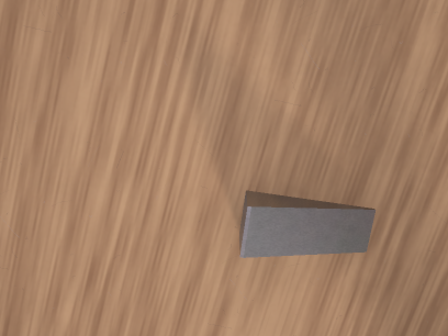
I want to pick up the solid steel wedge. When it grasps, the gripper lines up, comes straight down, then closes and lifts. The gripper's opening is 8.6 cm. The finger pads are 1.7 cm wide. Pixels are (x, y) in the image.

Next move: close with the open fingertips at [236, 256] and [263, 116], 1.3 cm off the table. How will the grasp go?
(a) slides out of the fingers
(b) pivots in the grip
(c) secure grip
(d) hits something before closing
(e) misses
c
